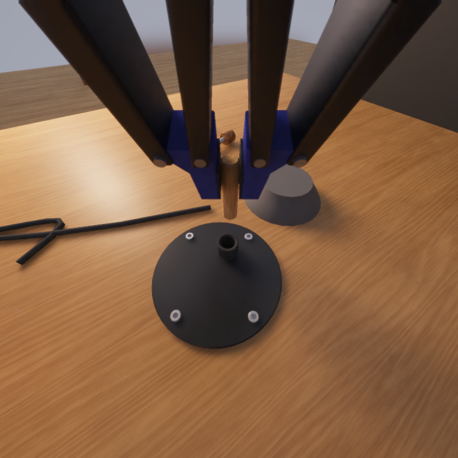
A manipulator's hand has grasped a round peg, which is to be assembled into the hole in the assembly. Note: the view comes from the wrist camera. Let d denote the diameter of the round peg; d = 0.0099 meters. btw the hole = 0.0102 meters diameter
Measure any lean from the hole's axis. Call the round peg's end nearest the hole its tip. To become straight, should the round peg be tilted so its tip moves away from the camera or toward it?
It should be tilted so its tip moves toward the camera.
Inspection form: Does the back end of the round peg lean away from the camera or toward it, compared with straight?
The back end leans 3.8° toward the camera.
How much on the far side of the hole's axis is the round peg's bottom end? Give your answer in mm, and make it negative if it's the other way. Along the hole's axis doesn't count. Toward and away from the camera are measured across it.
+16
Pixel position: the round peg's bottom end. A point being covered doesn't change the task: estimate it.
(230, 214)
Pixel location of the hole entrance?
(227, 241)
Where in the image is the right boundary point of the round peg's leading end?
(235, 214)
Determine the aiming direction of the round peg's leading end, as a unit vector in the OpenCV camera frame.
[0.00, 0.56, 0.83]
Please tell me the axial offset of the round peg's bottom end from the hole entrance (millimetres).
10
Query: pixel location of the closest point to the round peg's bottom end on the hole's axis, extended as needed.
(227, 233)
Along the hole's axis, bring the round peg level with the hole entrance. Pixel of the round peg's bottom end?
(230, 223)
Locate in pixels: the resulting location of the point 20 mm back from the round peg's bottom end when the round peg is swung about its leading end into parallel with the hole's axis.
(230, 193)
